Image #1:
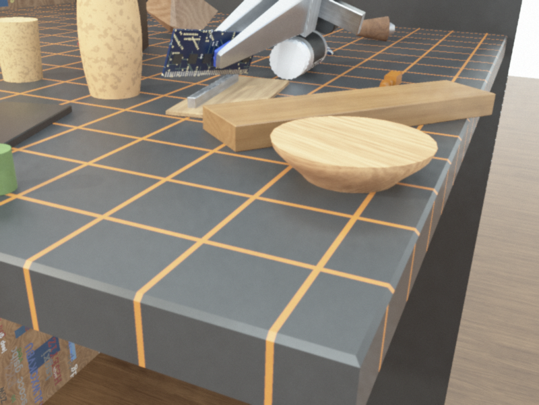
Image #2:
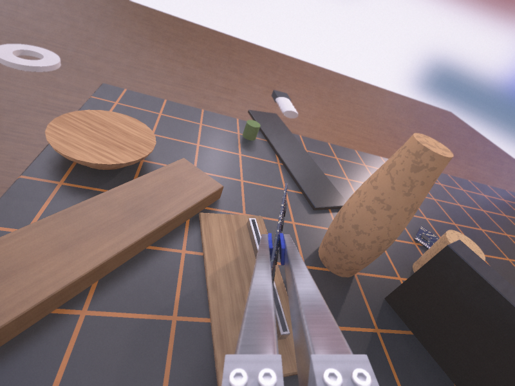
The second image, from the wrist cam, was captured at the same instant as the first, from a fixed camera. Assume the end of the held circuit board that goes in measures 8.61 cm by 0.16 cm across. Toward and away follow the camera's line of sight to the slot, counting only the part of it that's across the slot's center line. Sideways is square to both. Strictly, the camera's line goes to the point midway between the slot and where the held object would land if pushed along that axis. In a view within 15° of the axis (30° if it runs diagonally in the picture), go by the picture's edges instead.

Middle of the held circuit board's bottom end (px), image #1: (207, 75)
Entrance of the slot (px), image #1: (215, 83)
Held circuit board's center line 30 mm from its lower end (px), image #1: (219, 35)
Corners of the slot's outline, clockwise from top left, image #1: (190, 96), (232, 72), (236, 72), (194, 97)
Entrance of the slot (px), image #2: (266, 266)
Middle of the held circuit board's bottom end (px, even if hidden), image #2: (275, 259)
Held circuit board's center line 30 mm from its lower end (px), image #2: (277, 231)
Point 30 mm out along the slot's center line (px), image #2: (282, 239)
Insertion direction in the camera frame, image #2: [-0.32, 0.73, 0.61]
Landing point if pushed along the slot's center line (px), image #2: (272, 264)
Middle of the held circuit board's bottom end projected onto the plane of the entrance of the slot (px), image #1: (207, 83)
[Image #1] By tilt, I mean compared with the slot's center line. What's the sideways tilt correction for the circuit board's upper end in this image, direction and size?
Left, 17°
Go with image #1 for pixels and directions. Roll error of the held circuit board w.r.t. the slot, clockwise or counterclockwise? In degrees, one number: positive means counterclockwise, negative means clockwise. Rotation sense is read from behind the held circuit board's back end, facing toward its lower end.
-25
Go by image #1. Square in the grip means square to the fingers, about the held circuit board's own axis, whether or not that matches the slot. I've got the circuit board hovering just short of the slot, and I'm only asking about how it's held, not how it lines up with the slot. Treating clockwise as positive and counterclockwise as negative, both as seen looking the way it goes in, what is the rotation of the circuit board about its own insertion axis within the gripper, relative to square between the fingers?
11°
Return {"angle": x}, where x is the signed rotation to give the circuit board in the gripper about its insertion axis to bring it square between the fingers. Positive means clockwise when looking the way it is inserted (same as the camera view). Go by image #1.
{"angle": -11}
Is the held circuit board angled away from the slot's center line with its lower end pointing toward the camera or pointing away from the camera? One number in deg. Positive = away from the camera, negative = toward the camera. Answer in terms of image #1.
8
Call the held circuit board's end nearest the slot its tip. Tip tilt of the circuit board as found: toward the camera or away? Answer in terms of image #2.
As found, the tip is tilted 11° away from the camera.
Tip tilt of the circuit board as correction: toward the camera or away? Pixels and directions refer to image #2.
As correction, the tip should be tilted 11° toward the camera.
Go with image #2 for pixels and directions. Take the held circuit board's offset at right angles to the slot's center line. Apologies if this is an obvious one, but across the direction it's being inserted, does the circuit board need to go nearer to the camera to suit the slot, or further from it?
nearer
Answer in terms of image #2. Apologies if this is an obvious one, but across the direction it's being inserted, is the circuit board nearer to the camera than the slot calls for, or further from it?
further
